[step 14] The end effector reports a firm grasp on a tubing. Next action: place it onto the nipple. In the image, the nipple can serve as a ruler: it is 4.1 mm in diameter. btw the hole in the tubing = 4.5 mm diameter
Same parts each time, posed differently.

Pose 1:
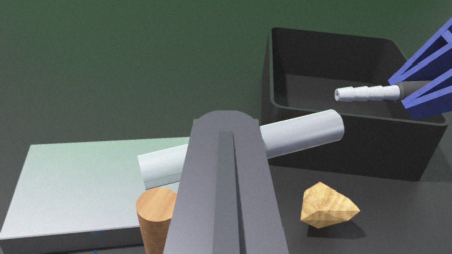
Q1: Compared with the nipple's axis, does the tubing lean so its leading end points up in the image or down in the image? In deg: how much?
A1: Up, 10.1 deg
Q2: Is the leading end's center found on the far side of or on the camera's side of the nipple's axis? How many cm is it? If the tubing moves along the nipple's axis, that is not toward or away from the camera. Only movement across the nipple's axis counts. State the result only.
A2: Camera's side, 0.1 cm
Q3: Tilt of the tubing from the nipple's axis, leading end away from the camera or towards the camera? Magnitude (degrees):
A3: Away, 9.5 deg
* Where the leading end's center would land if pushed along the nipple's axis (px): [339, 124]

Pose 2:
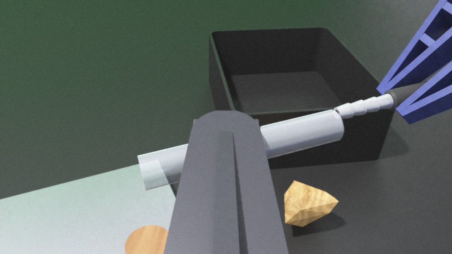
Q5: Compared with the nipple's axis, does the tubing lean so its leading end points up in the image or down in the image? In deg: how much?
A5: 0.0 deg
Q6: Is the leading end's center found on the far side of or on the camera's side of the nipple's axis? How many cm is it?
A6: 0.0 cm
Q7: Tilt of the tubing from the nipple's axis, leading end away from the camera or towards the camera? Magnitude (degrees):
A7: 0.0 deg
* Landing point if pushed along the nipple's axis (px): [339, 123]

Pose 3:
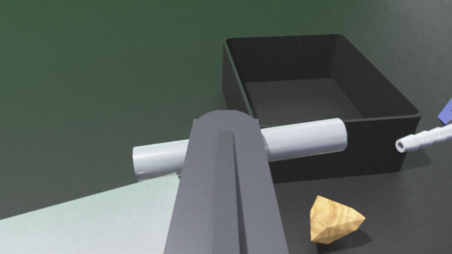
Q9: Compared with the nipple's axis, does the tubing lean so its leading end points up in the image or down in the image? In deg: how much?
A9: Down, 6.1 deg
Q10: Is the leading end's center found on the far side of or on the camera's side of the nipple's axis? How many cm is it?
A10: Far side, 0.5 cm
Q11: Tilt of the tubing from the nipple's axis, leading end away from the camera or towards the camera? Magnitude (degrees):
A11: Towards, 7.5 deg
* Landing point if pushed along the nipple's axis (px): [380, 124]

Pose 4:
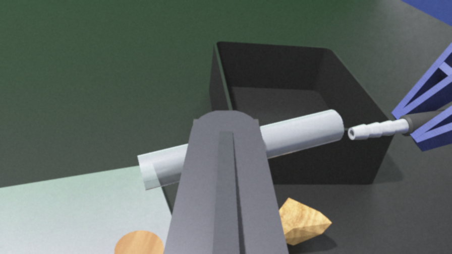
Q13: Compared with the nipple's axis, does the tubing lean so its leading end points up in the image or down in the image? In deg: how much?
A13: Up, 5.5 deg
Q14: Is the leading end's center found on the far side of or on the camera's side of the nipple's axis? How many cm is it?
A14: Far side, 0.2 cm
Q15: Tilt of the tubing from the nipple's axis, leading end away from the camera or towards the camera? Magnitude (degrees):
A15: Towards, 1.9 deg
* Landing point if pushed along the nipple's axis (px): [346, 123]

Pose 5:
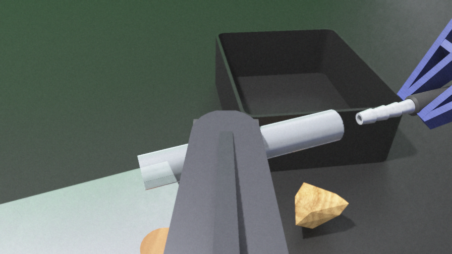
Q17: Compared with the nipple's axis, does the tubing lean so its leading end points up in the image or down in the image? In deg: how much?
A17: 0.0 deg
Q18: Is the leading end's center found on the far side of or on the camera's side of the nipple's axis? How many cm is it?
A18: 0.0 cm
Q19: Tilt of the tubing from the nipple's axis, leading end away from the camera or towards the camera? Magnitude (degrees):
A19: 0.0 deg
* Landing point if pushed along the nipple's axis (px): [359, 118]

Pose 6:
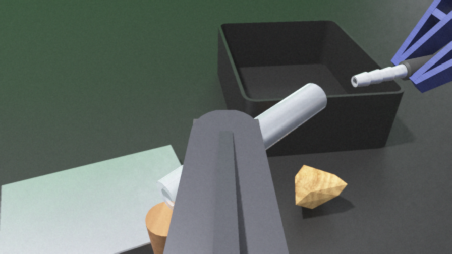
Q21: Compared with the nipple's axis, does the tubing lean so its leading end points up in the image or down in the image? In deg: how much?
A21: Up, 16.5 deg
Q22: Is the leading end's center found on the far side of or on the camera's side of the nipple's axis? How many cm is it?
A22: Far side, 0.2 cm
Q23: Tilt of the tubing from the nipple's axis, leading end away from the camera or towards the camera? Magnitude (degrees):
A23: Away, 16.4 deg
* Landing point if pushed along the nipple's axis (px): [352, 88]

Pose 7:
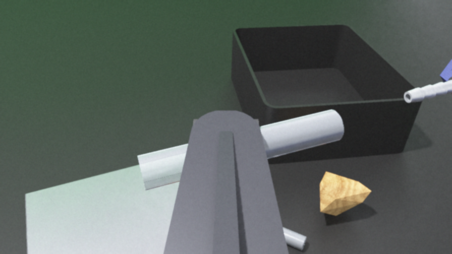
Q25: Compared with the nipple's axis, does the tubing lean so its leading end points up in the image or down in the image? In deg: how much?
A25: 0.0 deg
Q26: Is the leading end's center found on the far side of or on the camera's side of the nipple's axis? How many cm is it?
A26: Camera's side, 0.2 cm
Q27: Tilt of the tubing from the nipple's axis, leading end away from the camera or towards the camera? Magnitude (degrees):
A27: 0.0 deg
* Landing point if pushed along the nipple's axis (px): [416, 104]

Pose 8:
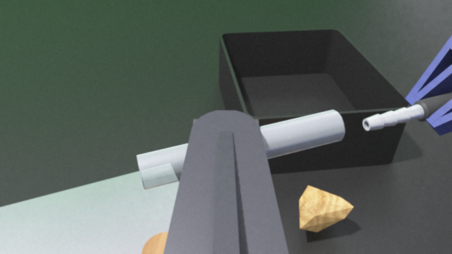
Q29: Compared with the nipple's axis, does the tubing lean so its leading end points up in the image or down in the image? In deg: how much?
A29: Down, 0.3 deg
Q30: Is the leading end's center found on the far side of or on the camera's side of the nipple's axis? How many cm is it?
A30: Far side, 0.2 cm
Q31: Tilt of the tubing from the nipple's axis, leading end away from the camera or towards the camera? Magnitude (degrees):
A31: Towards, 1.3 deg
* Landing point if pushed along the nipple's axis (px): [360, 119]
